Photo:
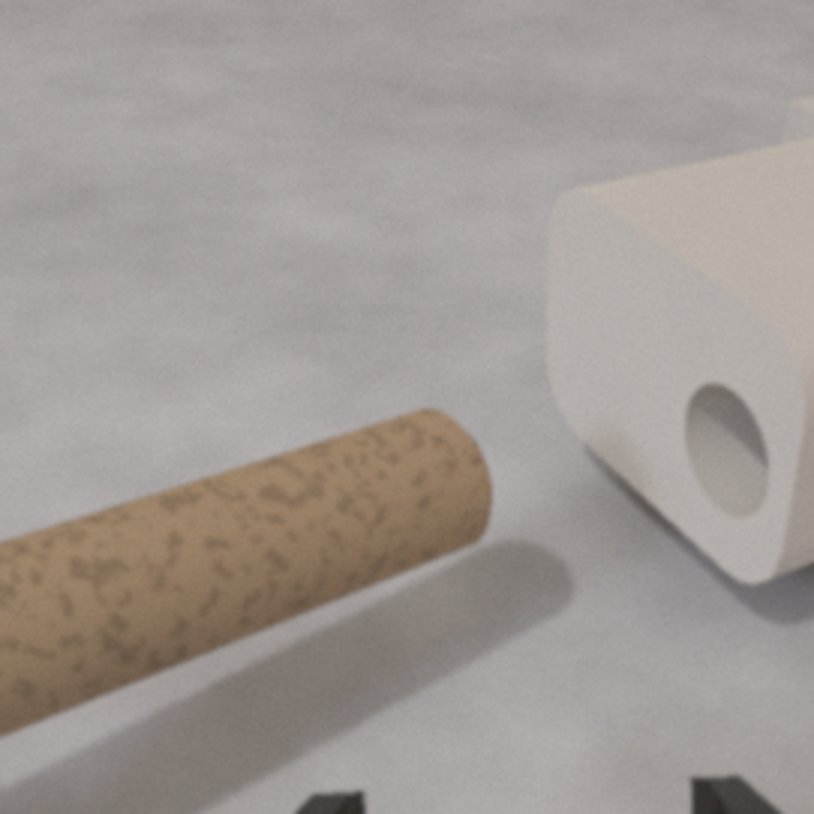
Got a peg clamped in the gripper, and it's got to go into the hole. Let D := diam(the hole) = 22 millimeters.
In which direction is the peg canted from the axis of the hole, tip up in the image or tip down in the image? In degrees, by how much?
Up, 3°
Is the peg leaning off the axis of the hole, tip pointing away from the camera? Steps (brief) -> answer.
If it were straight, the peg would be seen about 68° from end-on
It's seen about 56° from end-on
Its tail end leans 68 - 56 = 12° toward the camera, so its tip points away from the camera
=> Yes
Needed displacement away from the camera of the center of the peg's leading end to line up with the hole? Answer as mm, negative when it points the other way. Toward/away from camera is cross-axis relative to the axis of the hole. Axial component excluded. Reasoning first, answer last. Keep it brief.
Tip at (454, 474), hole at (725, 451)
Gap along the axis ≈ 40.0 mm
Pushed straight in, it lands at (670, 408)
Its miss has a component of 39.7 px away from the camera
Scale that way ≈ 3.36 px/mm
Offset = 39.7 / 3.36 = 11.8 mm
=> -11.8
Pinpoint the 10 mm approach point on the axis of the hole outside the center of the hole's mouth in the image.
(673, 469)
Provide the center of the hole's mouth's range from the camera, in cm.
20.4 cm
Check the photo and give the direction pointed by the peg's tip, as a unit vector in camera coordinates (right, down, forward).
[0.71, -0.36, 0.60]
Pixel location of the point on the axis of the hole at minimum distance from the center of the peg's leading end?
(503, 525)
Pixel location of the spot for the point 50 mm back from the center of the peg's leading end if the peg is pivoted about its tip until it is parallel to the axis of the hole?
(124, 577)
